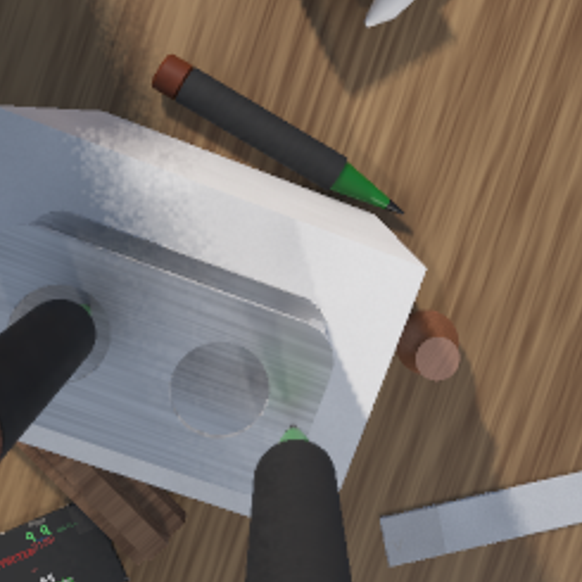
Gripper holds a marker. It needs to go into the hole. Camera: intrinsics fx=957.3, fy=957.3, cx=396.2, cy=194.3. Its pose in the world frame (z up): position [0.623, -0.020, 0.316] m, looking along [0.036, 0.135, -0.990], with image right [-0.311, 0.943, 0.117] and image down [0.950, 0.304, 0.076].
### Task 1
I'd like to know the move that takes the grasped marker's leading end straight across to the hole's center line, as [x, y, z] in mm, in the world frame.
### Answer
[-2.1, -15.0, 0.0]
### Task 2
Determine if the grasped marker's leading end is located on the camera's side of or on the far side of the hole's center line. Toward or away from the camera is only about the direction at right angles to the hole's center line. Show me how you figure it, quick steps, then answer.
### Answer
Leading end at (293, 427), hole at (219, 390)
Gap along the axis ≈ 3.0 mm
Pushed straight in, it lands at (293, 422)
Its miss has a component of 27.4 px away from the camera
Scale that way ≈ 5.22 px/mm
Offset = 27.4 / 5.22 = 5.2 mm
So: Far side
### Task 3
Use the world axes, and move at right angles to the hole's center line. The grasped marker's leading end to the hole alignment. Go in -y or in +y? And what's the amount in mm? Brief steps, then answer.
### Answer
Move right ≈ -14.2 mm, along [-0.22, 0.98, 0.00]
Move away from the camera ≈ -5.3 mm, along [0.98, 0.22, 0.00]
y: -14.2 × 0.98 + -5.3 × 0.22 = -15.1 mm
So: 15.1 mm -y
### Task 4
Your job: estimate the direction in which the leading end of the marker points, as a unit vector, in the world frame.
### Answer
[0.00, 0.00, -1.00]
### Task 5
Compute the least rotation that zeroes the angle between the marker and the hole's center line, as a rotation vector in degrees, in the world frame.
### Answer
[0, 0, 0]
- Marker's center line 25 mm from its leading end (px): (294, 476)
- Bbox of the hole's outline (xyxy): [169, 341, 269, 438]
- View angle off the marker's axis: 18 degrees
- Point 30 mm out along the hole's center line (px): (207, 443)
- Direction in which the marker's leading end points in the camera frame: [-0.12, -0.08, 0.99]
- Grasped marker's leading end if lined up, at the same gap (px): (218, 394)
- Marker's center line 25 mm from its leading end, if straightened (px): (294, 476)
